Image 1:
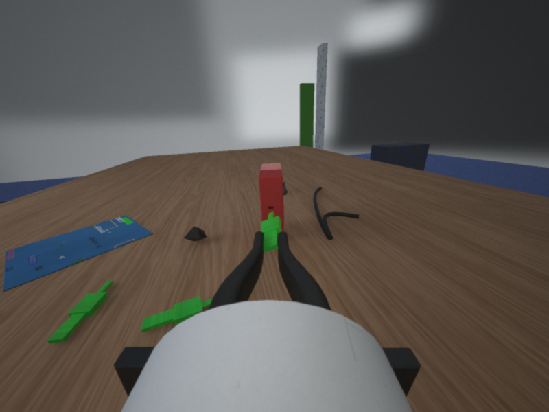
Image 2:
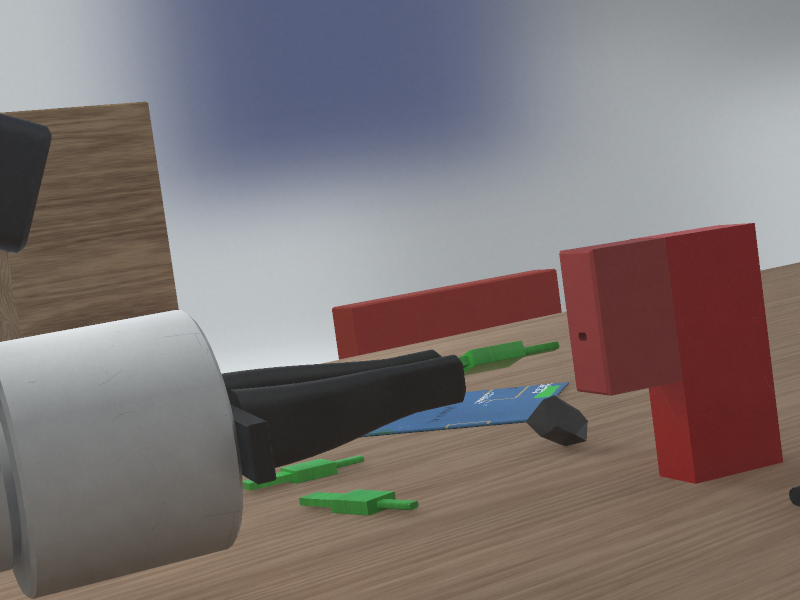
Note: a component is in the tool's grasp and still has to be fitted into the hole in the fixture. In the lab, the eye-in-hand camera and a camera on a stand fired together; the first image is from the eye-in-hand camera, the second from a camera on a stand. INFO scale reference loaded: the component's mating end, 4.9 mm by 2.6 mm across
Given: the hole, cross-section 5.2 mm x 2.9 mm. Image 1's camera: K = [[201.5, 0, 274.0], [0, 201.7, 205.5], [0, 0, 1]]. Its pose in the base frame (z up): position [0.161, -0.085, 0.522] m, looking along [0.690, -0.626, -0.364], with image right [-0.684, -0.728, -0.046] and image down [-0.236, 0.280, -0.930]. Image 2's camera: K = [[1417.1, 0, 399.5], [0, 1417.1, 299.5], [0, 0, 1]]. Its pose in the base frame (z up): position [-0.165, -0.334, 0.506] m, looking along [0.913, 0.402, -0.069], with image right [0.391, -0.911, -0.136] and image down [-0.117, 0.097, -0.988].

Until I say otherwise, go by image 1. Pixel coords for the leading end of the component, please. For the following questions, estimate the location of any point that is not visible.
(271, 213)
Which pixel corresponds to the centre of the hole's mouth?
(270, 207)
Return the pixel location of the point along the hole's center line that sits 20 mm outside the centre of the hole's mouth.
(270, 216)
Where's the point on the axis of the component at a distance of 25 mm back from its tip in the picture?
(271, 226)
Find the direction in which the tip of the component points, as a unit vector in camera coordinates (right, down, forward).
[-0.01, -0.36, 0.93]
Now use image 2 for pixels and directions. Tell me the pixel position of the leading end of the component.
(555, 346)
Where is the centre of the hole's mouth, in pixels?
(582, 336)
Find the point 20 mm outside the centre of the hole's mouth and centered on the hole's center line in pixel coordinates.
(530, 346)
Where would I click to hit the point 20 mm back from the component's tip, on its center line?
(502, 356)
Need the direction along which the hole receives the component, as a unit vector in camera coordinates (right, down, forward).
[0.91, -0.15, 0.40]
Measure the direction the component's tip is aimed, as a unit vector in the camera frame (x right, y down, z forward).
[0.91, -0.15, 0.40]
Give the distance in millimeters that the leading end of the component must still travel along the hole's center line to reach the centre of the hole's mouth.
10.9 mm
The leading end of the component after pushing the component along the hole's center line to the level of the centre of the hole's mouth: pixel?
(583, 340)
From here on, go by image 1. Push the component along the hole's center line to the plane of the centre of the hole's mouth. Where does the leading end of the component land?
(271, 209)
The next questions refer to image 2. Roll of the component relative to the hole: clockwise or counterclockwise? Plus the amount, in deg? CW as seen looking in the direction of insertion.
Unclear from this view: somewhere between 1.0° counterclockwise and 33.0° counterclockwise. I'd look again from closer, or from another side.
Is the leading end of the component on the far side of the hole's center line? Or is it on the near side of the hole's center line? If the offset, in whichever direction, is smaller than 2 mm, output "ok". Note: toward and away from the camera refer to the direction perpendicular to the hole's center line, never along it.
ok
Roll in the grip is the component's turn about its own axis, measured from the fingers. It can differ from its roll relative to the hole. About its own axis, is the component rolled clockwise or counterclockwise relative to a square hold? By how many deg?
Hard to tell from this view: somewhere between 17.0° counterclockwise and 48.0° counterclockwise. A closer look or another angle would help.
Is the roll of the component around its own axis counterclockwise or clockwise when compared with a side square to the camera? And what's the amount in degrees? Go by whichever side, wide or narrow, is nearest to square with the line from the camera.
Can't tell exactly from this view: probably between 6.0° clockwise and 26.0° counterclockwise. A closer look or another angle would help.
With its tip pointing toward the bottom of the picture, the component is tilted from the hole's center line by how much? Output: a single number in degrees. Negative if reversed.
0.0
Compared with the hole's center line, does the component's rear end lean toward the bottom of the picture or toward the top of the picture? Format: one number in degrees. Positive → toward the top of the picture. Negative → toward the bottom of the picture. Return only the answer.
0.0
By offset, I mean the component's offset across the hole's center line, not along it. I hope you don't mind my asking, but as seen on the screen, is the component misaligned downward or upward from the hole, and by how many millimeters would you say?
Downward, 1.4 mm
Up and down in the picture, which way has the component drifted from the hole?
Down
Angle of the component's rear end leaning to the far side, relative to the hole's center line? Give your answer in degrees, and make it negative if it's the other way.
0.0
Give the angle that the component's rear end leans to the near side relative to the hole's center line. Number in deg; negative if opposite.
0.0
